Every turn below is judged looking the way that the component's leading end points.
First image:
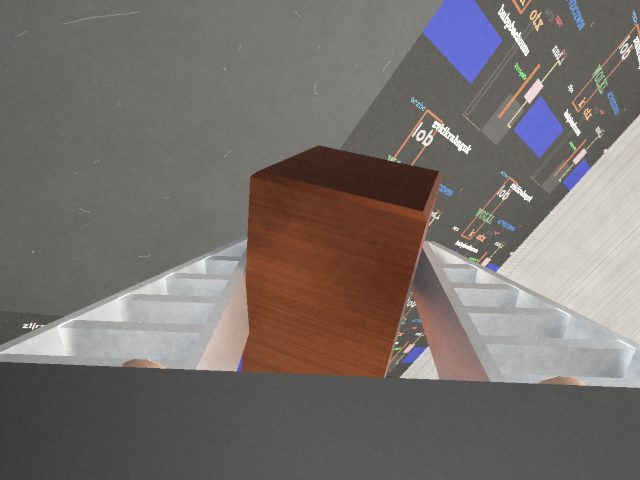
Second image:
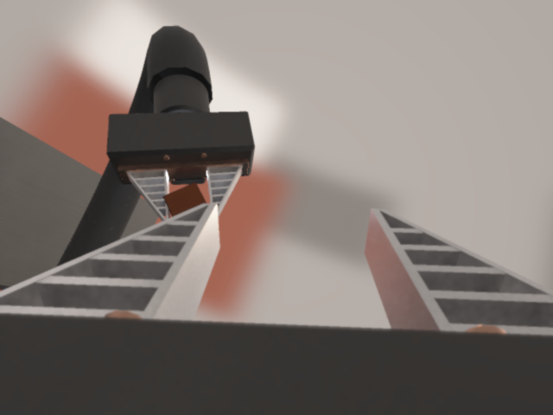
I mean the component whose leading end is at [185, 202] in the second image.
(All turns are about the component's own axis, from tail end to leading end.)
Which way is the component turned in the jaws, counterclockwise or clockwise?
clockwise
